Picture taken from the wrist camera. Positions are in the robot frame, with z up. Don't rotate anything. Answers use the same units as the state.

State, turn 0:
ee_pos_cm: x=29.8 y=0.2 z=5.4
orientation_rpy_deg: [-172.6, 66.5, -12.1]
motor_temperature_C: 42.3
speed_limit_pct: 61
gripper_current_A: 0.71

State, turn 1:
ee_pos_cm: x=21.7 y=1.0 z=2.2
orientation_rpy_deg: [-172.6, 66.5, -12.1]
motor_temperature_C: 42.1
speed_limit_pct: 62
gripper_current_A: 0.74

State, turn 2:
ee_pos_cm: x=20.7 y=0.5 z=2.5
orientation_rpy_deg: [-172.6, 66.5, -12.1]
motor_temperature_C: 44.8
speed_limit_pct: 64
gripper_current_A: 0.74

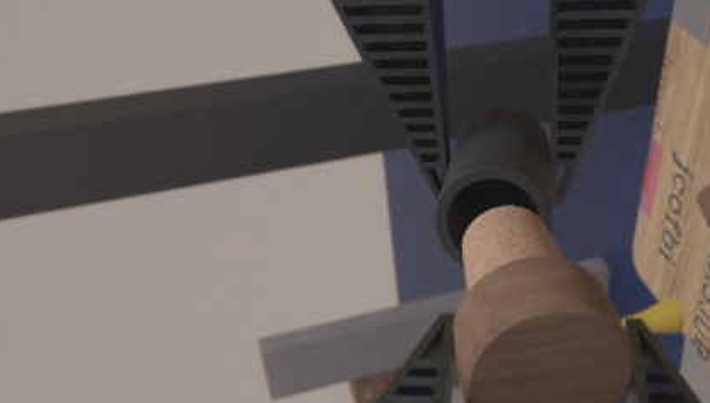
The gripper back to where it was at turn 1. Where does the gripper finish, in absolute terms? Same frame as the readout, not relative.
x=21.7 y=1.0 z=2.2

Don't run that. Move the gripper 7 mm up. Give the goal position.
x=20.7 y=0.5 z=3.2
